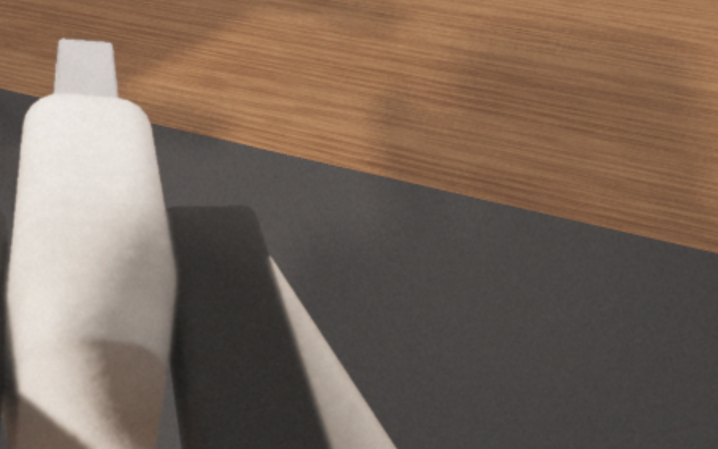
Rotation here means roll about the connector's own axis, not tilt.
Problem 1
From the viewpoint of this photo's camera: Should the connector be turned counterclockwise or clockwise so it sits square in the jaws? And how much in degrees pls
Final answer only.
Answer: counterclockwise, 6°
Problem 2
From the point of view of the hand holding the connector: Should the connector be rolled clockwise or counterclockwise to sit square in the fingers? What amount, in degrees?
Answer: counterclockwise, 6°
